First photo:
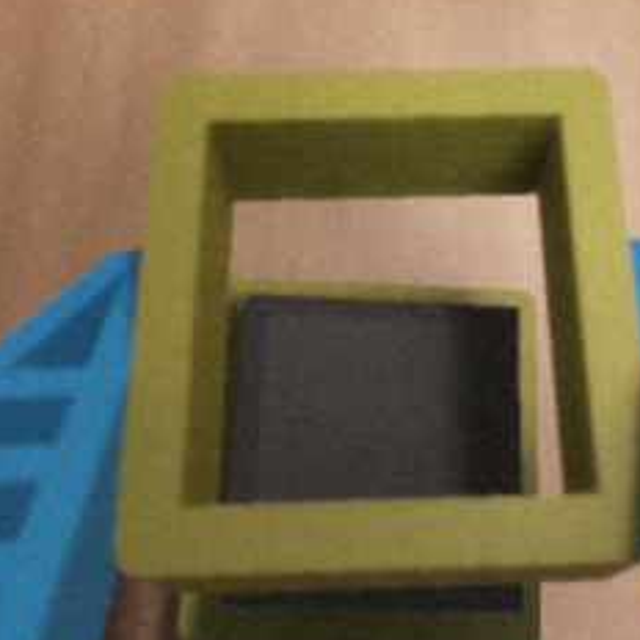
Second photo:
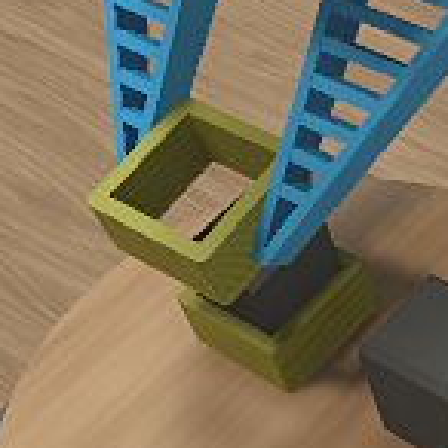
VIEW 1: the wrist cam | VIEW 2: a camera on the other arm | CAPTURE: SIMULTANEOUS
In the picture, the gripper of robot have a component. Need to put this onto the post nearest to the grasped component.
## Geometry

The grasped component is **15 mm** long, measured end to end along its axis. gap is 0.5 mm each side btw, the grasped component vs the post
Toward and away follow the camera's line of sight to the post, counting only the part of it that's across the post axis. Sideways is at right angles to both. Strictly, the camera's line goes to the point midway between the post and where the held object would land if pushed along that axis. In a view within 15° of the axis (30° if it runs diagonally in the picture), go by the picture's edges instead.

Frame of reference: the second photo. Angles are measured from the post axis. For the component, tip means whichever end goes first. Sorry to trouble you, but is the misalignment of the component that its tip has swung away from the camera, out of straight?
Yes

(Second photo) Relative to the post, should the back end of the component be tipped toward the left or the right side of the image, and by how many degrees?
Toward the right side, 3 degrees

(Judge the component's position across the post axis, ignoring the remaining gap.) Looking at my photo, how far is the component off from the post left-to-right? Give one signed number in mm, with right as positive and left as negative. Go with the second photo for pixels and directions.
-5.1 mm

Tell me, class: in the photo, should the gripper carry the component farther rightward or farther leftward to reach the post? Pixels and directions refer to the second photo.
It should carry it farther rightward.

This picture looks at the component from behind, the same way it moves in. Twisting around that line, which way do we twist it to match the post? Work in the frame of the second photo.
Clockwise.

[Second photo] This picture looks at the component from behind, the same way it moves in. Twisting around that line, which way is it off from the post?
Counterclockwise.

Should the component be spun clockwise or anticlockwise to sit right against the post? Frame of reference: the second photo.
clockwise

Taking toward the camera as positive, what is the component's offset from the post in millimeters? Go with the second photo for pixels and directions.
2.9 mm

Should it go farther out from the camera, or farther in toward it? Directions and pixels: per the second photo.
Farther out from the camera, 2.9 mm.

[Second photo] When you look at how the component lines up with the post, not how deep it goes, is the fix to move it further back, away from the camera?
Yes
